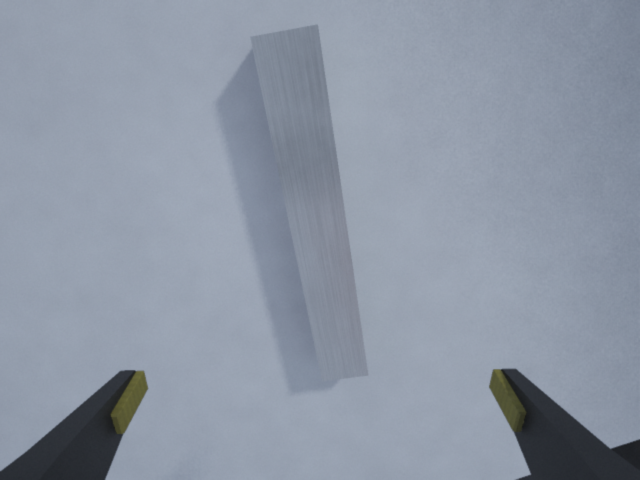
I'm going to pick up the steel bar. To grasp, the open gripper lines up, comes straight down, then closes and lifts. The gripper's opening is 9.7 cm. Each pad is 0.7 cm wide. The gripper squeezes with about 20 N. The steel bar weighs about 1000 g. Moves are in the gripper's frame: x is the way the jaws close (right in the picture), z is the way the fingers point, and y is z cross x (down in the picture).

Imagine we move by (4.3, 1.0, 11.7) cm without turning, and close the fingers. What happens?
A finger hits the steel bar on the way in.

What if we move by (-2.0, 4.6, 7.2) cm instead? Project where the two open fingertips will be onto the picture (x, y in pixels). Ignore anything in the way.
(181, 343) and (374, 342)

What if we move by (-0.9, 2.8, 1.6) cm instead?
(154, 404) and (431, 403)
